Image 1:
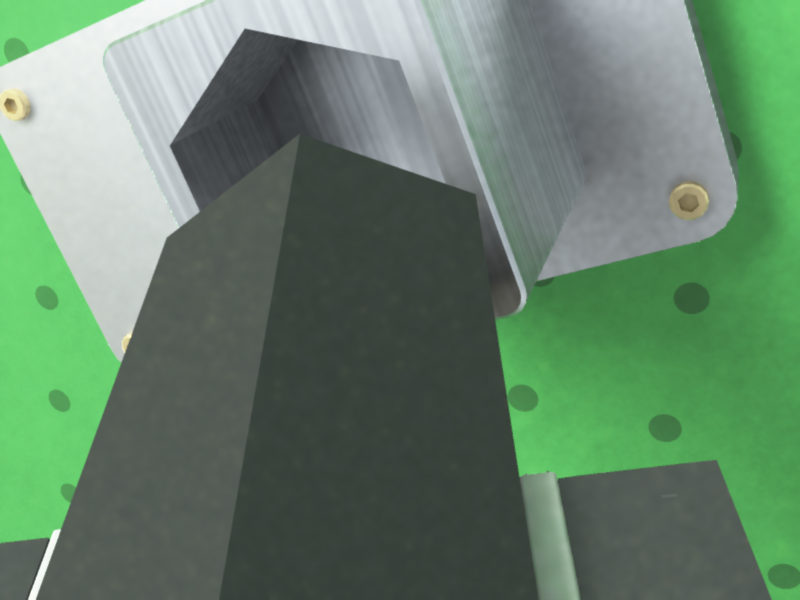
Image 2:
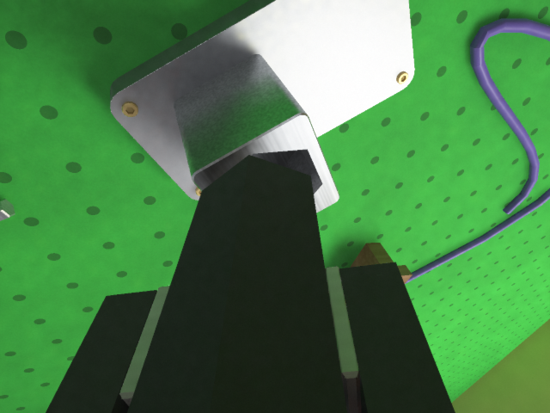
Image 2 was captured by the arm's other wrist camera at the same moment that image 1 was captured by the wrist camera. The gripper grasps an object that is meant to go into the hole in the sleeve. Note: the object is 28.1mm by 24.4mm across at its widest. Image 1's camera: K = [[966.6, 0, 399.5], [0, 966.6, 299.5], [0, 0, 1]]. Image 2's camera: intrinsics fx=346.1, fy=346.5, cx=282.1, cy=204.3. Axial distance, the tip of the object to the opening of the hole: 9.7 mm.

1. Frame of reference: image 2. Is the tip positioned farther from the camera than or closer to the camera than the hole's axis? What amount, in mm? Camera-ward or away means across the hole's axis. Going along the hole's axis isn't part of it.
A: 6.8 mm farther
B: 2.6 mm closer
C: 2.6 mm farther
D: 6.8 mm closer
D

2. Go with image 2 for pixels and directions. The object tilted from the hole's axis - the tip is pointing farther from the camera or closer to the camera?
farther

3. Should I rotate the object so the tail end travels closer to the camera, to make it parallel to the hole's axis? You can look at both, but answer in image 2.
no

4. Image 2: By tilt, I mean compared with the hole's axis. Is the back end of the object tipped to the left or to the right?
left

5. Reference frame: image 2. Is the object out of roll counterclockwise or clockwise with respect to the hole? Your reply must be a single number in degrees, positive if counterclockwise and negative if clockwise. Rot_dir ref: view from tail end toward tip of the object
-15.1

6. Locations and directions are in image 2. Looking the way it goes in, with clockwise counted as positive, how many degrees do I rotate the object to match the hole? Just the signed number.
-15.1
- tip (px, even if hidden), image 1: (337, 282)
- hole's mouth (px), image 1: (308, 179)
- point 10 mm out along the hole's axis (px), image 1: (260, 216)
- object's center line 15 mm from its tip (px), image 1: (327, 401)
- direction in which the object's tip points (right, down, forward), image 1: [-0.01, -0.57, 0.82]
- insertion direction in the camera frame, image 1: [0.31, -0.41, 0.86]
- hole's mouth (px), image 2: (275, 189)
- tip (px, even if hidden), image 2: (261, 206)
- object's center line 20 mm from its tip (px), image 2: (257, 267)
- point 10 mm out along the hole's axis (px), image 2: (287, 215)
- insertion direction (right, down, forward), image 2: [-0.33, -0.66, 0.67]
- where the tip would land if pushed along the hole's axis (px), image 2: (250, 180)
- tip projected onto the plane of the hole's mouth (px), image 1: (376, 240)
